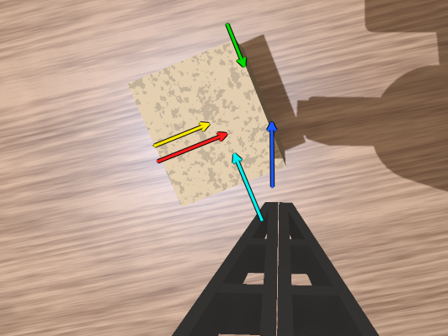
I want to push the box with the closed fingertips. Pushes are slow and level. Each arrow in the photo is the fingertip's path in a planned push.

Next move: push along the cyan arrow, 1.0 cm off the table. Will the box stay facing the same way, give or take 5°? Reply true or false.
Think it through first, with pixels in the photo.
The push goes from [261, 219] to [234, 154].
In the photo, it goes mostly up.
The center of mass is at [215, 121]. Projected to the push's height, it's at [220, 119].
The push's line passes through the center of mass.
Pushing up, through the center of mass, slides it with almost no turn.
Answer: true
